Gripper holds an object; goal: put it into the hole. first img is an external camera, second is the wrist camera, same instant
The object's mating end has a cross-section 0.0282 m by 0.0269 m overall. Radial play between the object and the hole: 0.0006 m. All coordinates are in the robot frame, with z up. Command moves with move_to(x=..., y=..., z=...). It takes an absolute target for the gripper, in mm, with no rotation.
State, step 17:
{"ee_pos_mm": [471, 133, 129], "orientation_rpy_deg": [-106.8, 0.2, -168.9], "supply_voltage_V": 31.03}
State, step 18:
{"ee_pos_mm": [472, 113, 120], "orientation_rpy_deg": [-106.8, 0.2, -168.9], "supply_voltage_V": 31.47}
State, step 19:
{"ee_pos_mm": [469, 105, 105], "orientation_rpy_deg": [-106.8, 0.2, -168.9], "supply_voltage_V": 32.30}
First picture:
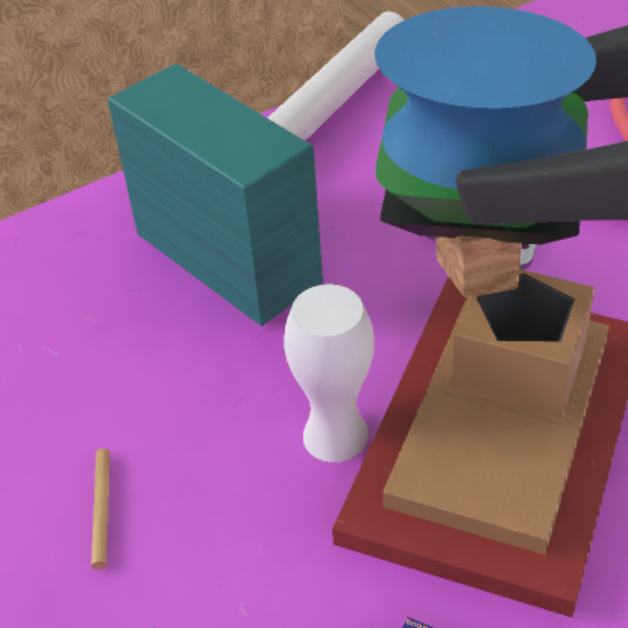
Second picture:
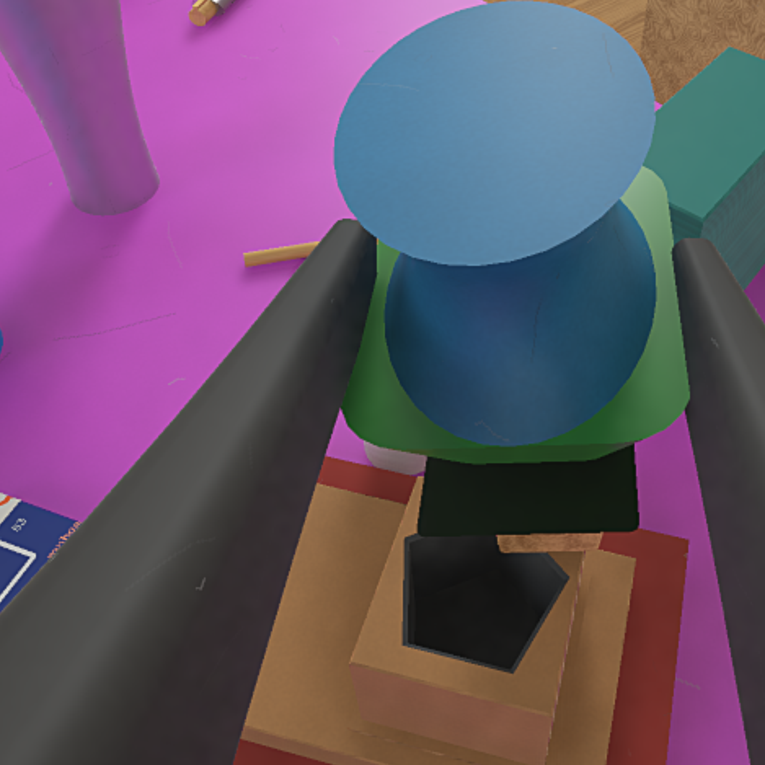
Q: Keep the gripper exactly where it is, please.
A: move_to(x=469, y=105, z=105)

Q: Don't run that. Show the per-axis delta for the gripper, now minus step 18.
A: [-3, -8, -15]

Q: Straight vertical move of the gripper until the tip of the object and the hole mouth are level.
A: move_to(x=469, y=105, z=100)
